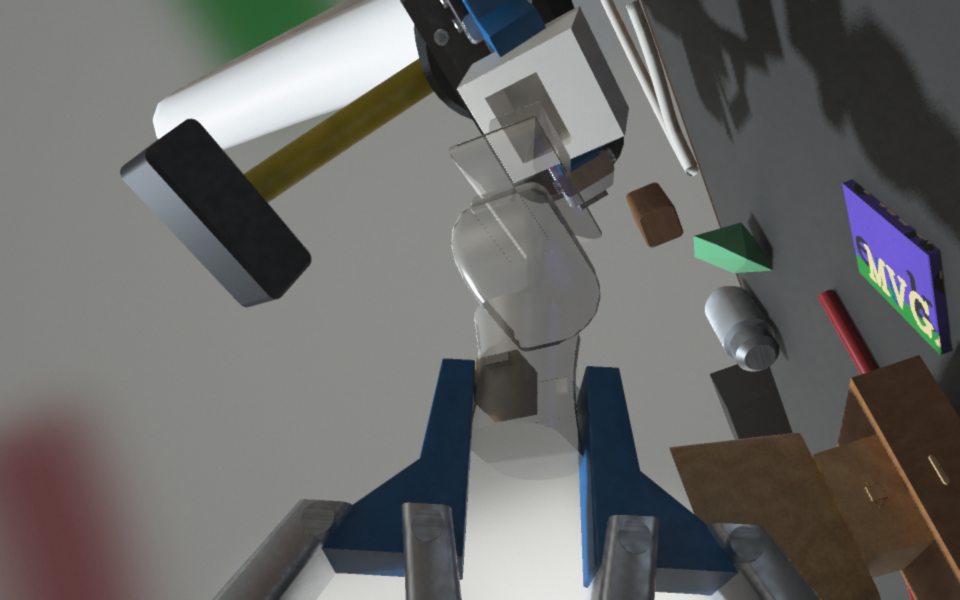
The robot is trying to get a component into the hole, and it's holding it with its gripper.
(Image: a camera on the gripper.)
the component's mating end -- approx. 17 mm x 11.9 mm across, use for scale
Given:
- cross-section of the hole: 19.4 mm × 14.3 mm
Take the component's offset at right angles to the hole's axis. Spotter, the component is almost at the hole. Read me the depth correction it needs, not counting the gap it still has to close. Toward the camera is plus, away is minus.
-3 mm
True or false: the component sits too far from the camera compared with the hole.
False
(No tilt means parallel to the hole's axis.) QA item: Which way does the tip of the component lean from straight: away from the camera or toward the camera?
The tip leans 11° toward the camera.
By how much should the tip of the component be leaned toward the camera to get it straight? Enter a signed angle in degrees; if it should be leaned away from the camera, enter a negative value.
-11°
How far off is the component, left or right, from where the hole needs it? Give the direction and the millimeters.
2 mm right
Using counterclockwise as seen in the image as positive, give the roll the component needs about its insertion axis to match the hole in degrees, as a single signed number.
6
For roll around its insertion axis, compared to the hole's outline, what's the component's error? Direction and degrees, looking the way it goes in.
Clockwise 6°
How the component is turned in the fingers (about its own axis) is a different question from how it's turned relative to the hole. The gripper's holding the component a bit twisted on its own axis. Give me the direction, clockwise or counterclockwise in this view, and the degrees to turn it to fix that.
Clockwise, 29°
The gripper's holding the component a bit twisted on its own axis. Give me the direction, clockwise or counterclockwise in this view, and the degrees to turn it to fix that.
Clockwise, 29°
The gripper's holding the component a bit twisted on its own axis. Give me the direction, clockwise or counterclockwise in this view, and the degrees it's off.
Counterclockwise, 29°
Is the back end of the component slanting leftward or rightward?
It slants rightward.
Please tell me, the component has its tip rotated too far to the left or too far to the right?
Too far to the left.
